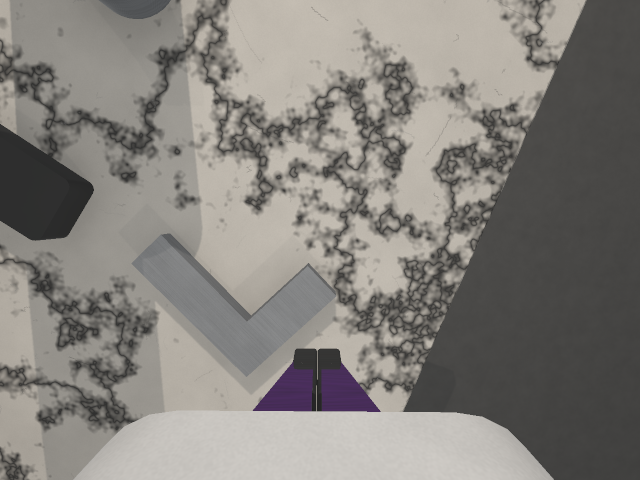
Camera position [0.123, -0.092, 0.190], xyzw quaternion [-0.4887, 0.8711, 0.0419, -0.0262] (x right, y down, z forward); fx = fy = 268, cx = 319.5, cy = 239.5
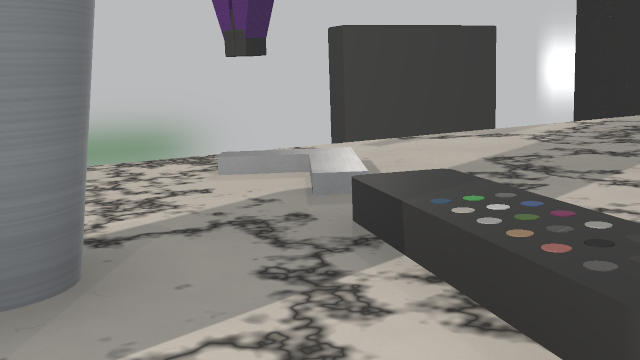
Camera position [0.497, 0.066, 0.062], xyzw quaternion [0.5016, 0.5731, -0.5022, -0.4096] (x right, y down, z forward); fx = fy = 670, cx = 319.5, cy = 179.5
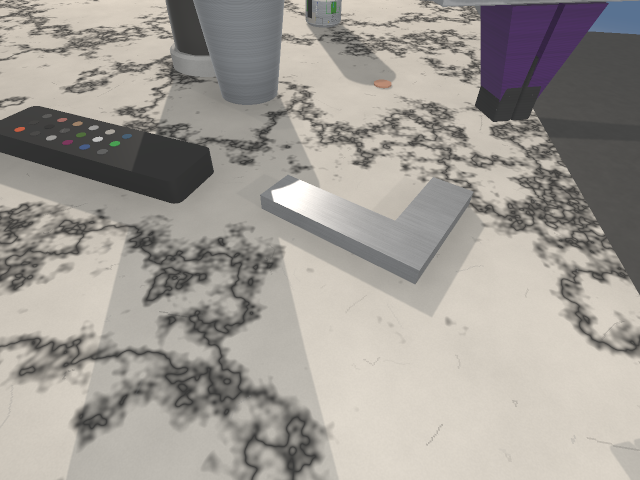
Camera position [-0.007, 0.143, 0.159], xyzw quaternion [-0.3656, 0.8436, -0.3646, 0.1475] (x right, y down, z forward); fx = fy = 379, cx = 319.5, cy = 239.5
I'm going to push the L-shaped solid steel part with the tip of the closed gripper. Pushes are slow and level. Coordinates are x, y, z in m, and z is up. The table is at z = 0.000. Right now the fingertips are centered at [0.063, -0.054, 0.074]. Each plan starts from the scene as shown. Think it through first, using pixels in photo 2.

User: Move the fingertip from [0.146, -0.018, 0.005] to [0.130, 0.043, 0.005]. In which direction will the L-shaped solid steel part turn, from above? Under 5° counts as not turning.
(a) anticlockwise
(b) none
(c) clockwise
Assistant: Center of mass: [309, 165]
Path: [275, 179] to [390, 173]
Looking along the push, its line passes 0.044 m right of the center of mass.
Pushing on the right turns it counterclockwise.
Answer: a

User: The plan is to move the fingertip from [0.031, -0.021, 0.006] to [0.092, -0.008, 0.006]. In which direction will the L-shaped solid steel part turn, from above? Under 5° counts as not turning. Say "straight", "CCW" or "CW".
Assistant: Center of mass: [309, 165]
Path: [308, 151] to [310, 163]
Looking along the push, its line passes 0.001 m left of the center of mass.
That leaves almost no lever to turn it.
Answer: straight

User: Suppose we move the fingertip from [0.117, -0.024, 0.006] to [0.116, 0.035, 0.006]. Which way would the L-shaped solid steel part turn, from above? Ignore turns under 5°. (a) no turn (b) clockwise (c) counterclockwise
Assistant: Center of mass: [309, 165]
Path: [276, 169] to [377, 168]
Looking along the push, its line passes 0.019 m right of the center of mass.
Pushing on the right turns it counterclockwise.
Answer: c

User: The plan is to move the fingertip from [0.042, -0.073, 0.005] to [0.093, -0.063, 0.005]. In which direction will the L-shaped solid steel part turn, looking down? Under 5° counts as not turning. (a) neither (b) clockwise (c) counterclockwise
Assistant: Center of mass: [309, 165]
Path: [232, 156] to [225, 166]
Looking along the push, its line passes 0.053 m right of the center of mass.
Pushing on the right turns it counterclockwise.
Answer: c

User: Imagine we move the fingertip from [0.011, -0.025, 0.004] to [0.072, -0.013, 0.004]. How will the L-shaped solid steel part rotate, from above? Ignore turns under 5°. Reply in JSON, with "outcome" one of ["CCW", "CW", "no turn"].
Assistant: Center of mass: [309, 165]
Path: [307, 150] to [309, 161]
Looking along the push, its line passes 0.001 m left of the center of mass.
That leaves almost no lever to turn it.
Answer: {"outcome": "no turn"}

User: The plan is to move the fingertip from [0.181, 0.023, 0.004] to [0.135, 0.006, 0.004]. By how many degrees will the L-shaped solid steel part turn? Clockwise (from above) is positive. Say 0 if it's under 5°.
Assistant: Center of mass: [309, 165]
Path: [343, 192] to [322, 177]
Looking along the push, its line passes 0.001 m right of the center of mass.
That leaves almost no lever to turn it.
Answer: 0

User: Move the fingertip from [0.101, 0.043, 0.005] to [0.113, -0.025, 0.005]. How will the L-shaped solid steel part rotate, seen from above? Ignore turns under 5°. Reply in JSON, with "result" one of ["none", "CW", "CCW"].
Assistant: Center of mass: [309, 165]
Path: [393, 166] to [276, 170]
Looking along the push, its line passes 0.012 m left of the center of mass.
Pushing on the left turns it clockwise.
Answer: {"result": "CW"}
